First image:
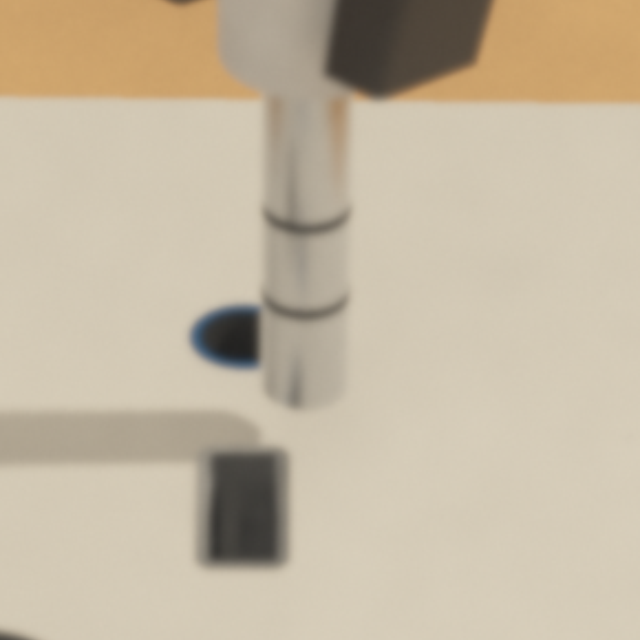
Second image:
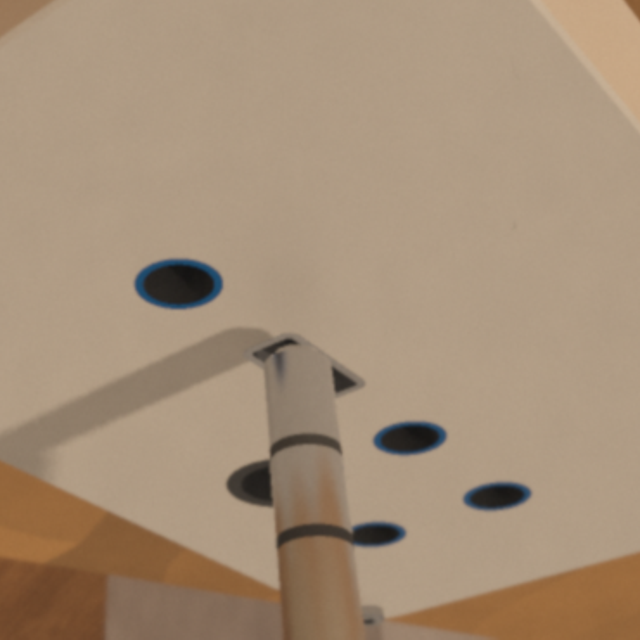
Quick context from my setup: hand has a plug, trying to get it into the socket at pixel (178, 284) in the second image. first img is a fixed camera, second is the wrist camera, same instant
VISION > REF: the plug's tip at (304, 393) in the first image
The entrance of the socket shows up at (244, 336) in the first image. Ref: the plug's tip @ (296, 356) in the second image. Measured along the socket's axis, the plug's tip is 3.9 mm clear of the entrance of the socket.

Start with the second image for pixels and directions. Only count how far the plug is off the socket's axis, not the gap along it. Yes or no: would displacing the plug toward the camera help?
Yes
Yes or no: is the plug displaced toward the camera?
No
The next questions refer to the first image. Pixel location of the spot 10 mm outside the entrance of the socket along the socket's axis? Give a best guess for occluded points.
(244, 229)
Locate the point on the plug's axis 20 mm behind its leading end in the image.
(306, 168)
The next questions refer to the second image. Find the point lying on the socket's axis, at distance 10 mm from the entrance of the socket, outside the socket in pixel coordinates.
(179, 384)
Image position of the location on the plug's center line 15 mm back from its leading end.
(312, 520)
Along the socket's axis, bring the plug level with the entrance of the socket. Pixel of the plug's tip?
(292, 320)
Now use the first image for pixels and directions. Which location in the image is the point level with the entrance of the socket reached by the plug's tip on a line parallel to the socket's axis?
(304, 435)
